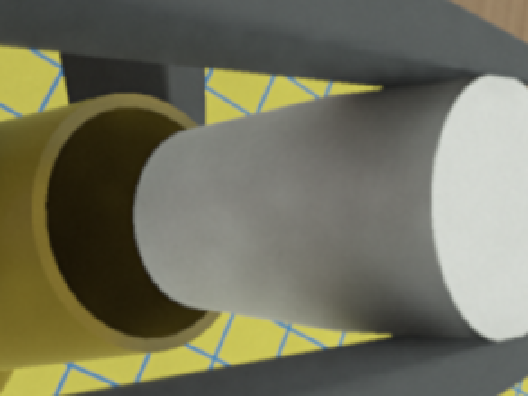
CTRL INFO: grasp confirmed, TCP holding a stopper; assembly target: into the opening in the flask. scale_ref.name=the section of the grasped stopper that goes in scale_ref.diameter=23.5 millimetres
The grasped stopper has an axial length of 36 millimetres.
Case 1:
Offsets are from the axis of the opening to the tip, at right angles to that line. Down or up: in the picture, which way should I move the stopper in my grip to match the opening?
up
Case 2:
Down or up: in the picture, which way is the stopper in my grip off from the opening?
down
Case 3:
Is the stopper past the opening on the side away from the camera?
Yes
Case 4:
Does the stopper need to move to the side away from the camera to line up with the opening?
No
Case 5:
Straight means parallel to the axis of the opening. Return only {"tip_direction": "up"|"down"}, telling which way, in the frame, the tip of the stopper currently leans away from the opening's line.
{"tip_direction": "up"}
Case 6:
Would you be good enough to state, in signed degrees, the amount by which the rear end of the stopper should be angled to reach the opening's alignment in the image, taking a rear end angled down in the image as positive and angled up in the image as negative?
-6°
